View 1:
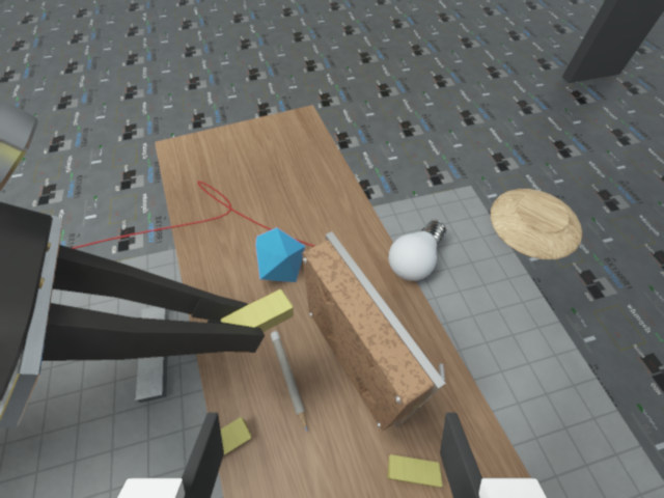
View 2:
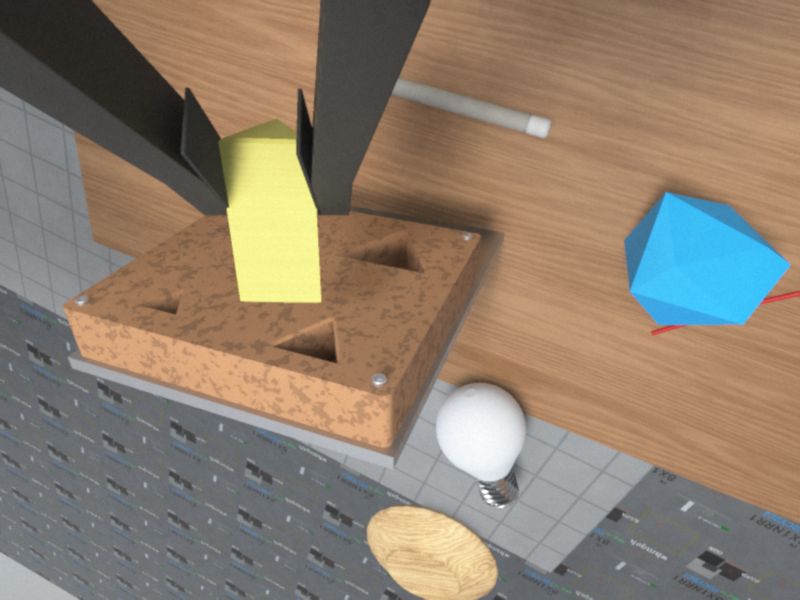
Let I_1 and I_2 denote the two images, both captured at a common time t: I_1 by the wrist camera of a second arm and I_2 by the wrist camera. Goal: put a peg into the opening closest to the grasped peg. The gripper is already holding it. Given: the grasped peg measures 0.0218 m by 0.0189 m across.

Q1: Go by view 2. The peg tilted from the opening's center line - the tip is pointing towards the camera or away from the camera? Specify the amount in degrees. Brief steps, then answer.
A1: Tip at [284, 291]
30 mm back along its center line: [275, 191]
If it were straight, that would be at [272, 191]
The difference has a component of 0.4 px towards the camera
At about 1.52 px/mm, that's 0.4 / 1.52 = 0.3 mm
Its tail end leans asin(0.3 / 30) = 1° that way, so its tip points away from the camera
So: away, 1°

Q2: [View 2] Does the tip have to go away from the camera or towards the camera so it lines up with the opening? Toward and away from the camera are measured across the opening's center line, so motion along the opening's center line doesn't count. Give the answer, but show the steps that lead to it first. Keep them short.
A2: View 2: tip at [284, 291], opening at [314, 340]
View 1: tip at [289, 304], opening at [324, 294]
Let g be the gap along the axis, d the offset away from view 2's camera, and s the offset to the right in view 2
s ≈ -7.3 mm
In view 2 it looks 14.7 mm out along the axis: 0.8 g + 0.61 d + 0.01 s = 14.7
In view 1 it looks -6.1 mm across the axis (down is positive): 0.83 d - 0.56 s = -6.1
Solving: g = 27.8 mm, d = -12.3 mm
So: away

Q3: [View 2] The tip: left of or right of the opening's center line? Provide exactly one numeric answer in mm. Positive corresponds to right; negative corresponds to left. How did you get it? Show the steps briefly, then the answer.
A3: Tip at [284, 291], opening at [314, 340]
Gap along the axis ≈ 28.0 mm
Pushed straight in, it lands at [293, 367]
Its miss has a component of 23.2 px left
Scale that way ≈ 3.17 px/mm
Offset = 23.2 / 3.17 = 7.3 mm
So: -7.3

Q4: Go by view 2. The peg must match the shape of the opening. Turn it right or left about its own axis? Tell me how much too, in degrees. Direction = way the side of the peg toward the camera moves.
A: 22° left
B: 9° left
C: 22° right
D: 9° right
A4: A
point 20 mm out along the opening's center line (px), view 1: [301, 307]
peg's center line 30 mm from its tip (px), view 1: [249, 324]
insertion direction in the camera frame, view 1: [0.85, -0.43, 0.29]
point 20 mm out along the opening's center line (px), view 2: [309, 289]
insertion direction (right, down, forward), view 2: [-0.01, 0.83, 0.55]
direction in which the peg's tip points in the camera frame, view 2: [-0.04, 0.83, 0.56]
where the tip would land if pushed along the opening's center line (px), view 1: [324, 285]

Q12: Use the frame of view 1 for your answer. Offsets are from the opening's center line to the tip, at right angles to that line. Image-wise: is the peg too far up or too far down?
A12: Too far up

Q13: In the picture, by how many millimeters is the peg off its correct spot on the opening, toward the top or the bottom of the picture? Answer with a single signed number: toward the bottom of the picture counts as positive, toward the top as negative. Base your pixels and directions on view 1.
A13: -6.3 mm
